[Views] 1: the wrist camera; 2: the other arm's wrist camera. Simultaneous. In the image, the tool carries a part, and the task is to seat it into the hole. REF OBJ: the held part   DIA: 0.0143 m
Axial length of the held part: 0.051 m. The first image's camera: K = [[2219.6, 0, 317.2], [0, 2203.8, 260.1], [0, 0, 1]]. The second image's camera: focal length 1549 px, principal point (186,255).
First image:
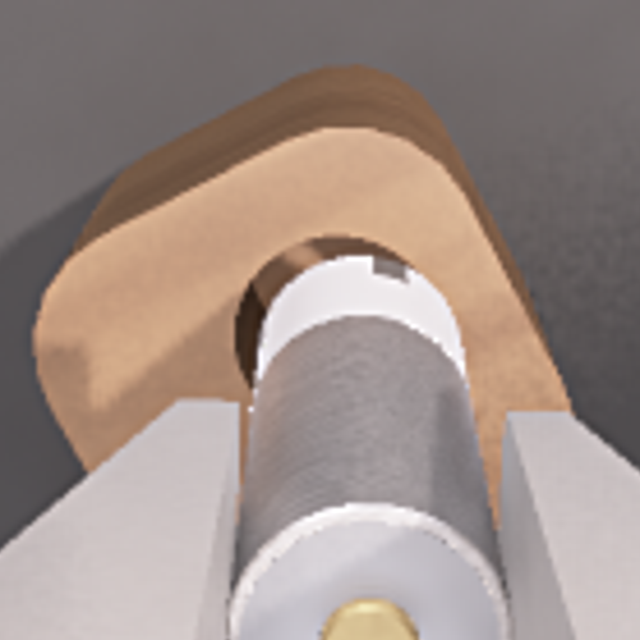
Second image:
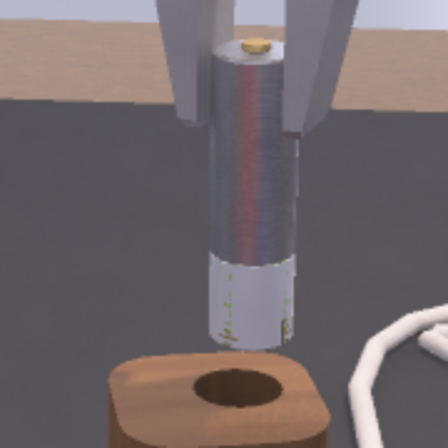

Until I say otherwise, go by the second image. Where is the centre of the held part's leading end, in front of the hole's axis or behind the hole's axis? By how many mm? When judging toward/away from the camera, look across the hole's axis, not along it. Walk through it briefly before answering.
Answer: The second image: tip at (250,333), hole at (238,387)
The first image: tip at (359,351), hole at (337,336)
Let g be the gap along the axis, d the offset away from the second image's camera, and s the offset to the right in the second image
s ≈ 1.9 mm
In the second image it looks 9.3 mm out along the axis: 0.9 g + 0.43 d = 9.3
In the first image it looks 1.1 mm out along the axis: 0.24 g - 0.93 d - 0.28 s = 1.1
Solving: g = 9.9 mm, d = 0.8 mm
Final answer: 0.8 mm behind
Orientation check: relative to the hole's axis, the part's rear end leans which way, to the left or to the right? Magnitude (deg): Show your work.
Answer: Tip at (250,333)
50 mm back along its center line: (256,49)
If it were straight, that would be at (259,46)
The difference has a component of 3.0 px to the left
At about 6.27 px/mm, that's 3.0 / 6.27 = 0.5 mm
Its rear end leans asin(0.5 / 50) = 1° that way, so its tip points to the right
Final answer: 1° left
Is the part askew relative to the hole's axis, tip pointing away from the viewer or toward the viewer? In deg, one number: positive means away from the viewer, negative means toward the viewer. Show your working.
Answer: If it were straight, the part would be seen about 67° from end-on
It's seen about 64° from end-on
Its rear end leans 67 - 64 = 3° toward the viewer, so its tip points away from the viewer
Final answer: 3
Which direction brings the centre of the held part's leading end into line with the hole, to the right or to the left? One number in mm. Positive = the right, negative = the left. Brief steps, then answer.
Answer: Tip at (250,333), hole at (238,387)
Gap along the axis ≈ 9.9 mm
Pushed straight in, it lands at (249,385)
Its miss has a component of 11.1 px to the right
Scale that way ≈ 5.76 px/mm
Offset = 11.1 / 5.76 = 1.9 mm
Final answer: -1.9
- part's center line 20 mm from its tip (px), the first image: (362,443)
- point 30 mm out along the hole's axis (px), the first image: (336,451)
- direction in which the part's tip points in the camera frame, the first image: [0.01, -0.25, 0.97]
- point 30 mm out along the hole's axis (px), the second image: (242,224)
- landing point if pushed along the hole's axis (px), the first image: (358,319)
